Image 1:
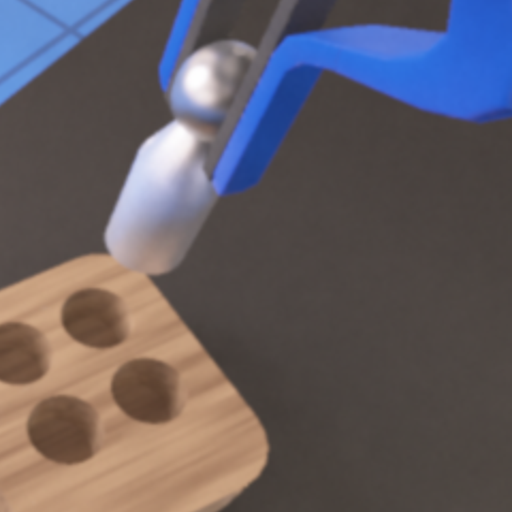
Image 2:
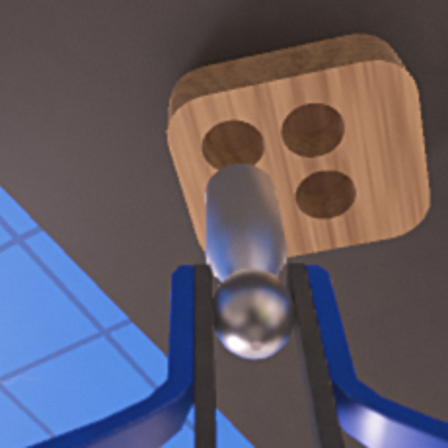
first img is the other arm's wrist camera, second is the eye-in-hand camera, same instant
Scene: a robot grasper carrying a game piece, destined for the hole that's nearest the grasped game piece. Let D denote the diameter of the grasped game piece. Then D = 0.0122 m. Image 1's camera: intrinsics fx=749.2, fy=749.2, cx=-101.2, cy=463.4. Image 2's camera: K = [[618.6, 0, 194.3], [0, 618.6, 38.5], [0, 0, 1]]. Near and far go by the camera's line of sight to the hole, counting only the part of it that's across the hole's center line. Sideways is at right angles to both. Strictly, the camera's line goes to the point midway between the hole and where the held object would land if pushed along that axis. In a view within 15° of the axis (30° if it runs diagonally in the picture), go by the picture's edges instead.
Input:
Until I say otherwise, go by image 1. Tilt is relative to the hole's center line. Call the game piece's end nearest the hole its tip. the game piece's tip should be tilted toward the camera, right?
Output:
no
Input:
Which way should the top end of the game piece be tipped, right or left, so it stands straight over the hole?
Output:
It should be tipped left.
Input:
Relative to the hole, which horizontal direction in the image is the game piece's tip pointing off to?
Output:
Left
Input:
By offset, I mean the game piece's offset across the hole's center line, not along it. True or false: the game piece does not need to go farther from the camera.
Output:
True
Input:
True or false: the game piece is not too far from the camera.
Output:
False
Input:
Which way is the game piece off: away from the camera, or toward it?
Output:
away
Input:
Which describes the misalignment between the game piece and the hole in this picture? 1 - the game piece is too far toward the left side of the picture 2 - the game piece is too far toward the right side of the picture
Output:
2
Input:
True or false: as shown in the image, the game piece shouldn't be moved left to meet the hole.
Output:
False
